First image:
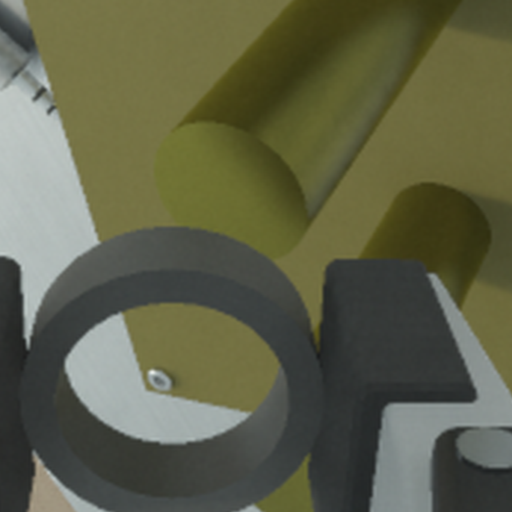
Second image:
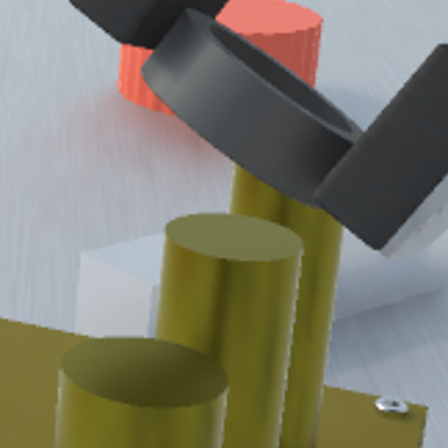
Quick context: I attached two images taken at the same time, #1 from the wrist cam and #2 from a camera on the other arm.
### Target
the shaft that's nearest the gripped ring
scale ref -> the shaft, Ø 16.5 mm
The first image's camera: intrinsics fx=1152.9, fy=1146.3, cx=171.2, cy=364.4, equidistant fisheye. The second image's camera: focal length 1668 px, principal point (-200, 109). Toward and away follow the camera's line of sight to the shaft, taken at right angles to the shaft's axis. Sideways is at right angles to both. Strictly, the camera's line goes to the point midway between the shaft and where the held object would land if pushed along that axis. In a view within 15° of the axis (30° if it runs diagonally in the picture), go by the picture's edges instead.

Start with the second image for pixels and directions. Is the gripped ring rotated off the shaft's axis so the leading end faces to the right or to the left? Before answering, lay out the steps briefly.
Leading end at (231, 136)
10 mm back along its center line: (286, 69)
If it were straight, that would be at (240, 53)
The difference has a component of 47.9 px to the right
At about 9.11 px/mm, that's 47.9 / 9.11 = 5.3 mm
Its back end leans asin(5.3 / 10) = 32° that way, so its leading end points to the left
=> Left

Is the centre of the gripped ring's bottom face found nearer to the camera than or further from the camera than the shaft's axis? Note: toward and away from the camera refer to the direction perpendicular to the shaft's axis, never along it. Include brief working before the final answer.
The second image: leading end at (231, 136), shaft at (233, 236)
The first image: leading end at (172, 354), shaft at (228, 194)
Let g be the gap along the axis, d the offset away from the second image's camera, and s the offset to the right in the second image
s ≈ -1.4 mm
In the second image it looks 11.4 mm out along the axis: 0.94 g + 0.34 d = 11.4
In the first image it looks 5.0 mm across the axis (right is positive): -0.77 d + 0.64 s = 5.0
Solving: g = 14.9 mm, d = -7.7 mm
=> Nearer

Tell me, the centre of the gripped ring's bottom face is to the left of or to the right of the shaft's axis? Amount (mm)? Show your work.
Leading end at (231, 136), shaft at (233, 236)
Gap along the axis ≈ 14.9 mm
Pushed straight on, it lands at (218, 256)
Its miss has a component of 12.5 px to the left
Scale that way ≈ 8.61 px/mm
Offset = 12.5 / 8.61 = 1.5 mm
=> 1.5 mm left
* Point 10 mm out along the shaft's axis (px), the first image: (180, 256)
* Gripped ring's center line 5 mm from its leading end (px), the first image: (172, 382)
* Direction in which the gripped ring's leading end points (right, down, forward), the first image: [0.00, -0.52, 0.86]
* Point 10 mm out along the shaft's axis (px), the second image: (241, 158)
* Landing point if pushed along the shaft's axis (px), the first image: (242, 257)

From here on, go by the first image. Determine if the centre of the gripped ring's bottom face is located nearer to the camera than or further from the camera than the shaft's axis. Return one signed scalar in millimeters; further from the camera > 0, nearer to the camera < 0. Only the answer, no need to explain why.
6.1

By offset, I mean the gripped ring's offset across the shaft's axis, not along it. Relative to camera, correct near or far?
Near

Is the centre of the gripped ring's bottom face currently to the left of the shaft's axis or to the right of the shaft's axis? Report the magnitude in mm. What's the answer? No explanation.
4.8 mm right

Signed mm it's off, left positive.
-4.8 mm
